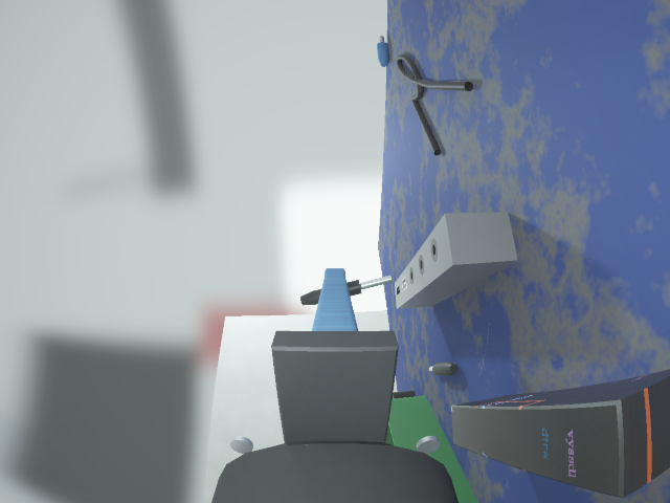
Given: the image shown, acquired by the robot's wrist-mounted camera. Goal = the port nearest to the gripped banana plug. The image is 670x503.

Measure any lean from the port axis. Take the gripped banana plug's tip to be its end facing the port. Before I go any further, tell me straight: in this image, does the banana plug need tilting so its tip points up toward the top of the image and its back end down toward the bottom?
No

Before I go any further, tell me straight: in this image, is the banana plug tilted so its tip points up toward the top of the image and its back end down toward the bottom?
Yes

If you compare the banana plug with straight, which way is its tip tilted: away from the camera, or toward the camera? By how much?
Toward the camera, 5 degrees

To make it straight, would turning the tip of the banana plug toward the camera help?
No

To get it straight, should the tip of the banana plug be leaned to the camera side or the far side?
Lean it 5° to the far side.
